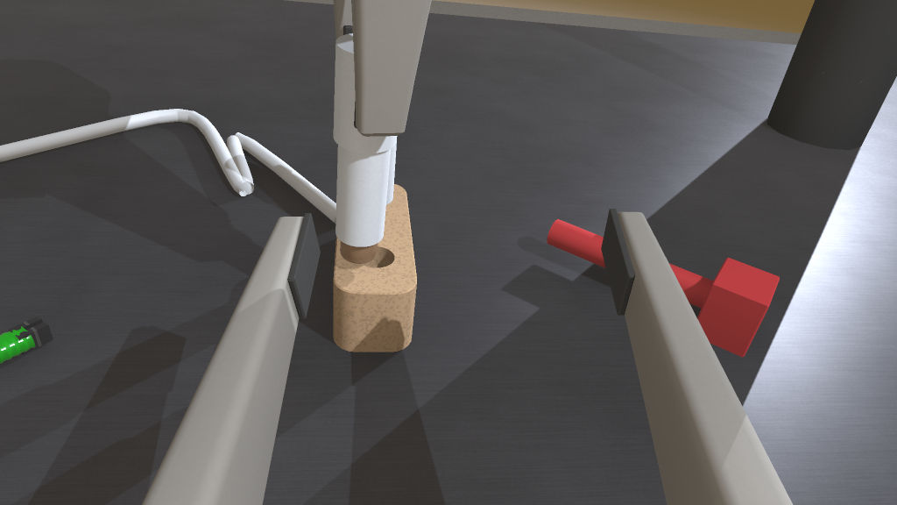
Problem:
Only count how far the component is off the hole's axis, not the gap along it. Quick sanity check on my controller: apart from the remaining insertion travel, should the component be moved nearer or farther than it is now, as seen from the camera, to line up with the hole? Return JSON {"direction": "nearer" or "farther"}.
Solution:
{"direction": "farther"}

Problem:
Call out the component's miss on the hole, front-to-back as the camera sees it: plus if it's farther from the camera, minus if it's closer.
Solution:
-5 mm

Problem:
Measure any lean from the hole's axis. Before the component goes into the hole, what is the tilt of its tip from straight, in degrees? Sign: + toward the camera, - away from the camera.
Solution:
-4°

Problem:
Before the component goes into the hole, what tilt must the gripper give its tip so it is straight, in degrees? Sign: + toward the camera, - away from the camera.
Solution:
+4°

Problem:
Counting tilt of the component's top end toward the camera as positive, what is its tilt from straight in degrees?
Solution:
4°

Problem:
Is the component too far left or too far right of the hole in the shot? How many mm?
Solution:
Left, 5 mm
